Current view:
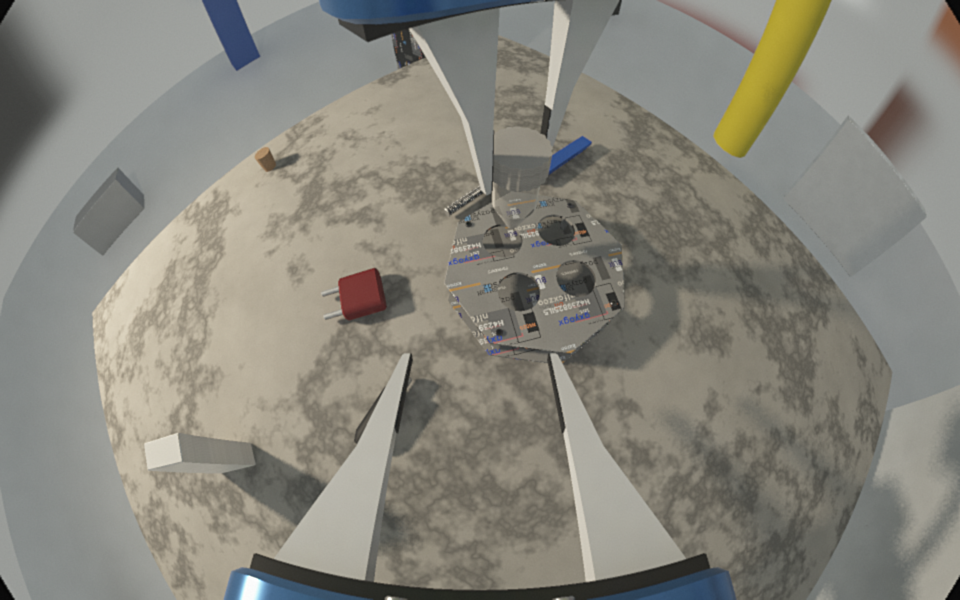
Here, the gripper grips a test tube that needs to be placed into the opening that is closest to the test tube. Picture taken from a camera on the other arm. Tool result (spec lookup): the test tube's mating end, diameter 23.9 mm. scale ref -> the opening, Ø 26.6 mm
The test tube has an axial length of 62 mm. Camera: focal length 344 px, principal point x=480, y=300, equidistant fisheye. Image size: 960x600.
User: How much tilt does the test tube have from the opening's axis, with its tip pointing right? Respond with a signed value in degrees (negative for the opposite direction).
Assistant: 0
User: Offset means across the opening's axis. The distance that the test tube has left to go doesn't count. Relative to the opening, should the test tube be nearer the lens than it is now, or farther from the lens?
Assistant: Farther
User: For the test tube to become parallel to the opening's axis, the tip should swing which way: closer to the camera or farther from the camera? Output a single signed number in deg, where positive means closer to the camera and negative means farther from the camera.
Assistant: 1
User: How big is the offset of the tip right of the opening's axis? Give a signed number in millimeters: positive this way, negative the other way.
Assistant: 5.0
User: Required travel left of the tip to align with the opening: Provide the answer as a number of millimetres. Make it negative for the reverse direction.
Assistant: 5.0
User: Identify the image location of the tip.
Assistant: x=512, y=224
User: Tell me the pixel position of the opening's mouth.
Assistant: x=502, y=240
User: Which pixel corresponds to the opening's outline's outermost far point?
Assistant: x=504, y=224
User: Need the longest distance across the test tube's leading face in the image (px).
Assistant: 10
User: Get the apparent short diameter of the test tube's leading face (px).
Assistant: 8
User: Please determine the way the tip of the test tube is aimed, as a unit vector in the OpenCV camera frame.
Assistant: [0.02, 0.39, 0.92]
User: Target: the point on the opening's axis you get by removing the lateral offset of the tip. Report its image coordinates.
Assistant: x=504, y=216
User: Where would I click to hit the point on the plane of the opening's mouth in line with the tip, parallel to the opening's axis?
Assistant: x=509, y=247
